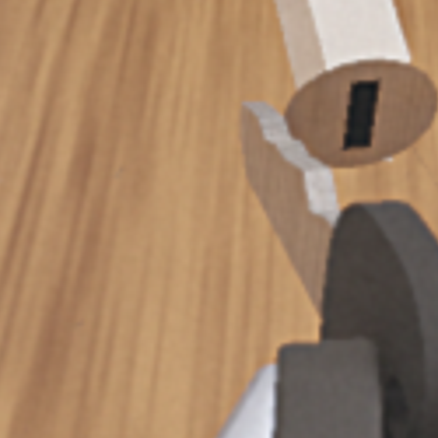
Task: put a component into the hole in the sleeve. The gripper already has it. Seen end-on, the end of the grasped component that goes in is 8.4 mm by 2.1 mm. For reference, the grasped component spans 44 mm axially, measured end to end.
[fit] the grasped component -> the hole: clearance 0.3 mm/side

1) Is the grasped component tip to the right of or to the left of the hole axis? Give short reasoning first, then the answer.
Leading end at (252, 115), hole at (360, 115)
Gap along the axis ≈ 0.6 mm
Pushed straight in, it lands at (250, 110)
Its miss has a component of 105.5 px left
Scale that way ≈ 11.34 px/mm
Offset = 105.5 / 11.34 = 9.3 mm
Final answer: Left
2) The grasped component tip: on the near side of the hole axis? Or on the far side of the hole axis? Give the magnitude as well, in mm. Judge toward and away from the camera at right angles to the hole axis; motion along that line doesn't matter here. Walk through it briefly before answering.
Leading end at (252, 115), hole at (360, 115)
Gap along the axis ≈ 0.6 mm
Pushed straight in, it lands at (250, 110)
Its miss has a component of 31.1 px to the near side
Scale that way ≈ 7.49 px/mm
Offset = 31.1 / 7.49 = 4.2 mm
Final answer: 4.2 mm to the near side
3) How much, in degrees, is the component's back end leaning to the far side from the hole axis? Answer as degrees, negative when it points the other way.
-19
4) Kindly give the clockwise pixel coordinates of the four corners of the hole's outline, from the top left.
(350, 81), (381, 78), (370, 147), (342, 149)
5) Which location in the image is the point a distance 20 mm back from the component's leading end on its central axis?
(320, 234)
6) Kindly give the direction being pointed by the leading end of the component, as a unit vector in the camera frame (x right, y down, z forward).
[-0.34, -0.51, 0.79]
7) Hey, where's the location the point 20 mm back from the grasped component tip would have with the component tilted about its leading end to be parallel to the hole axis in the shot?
(292, 306)
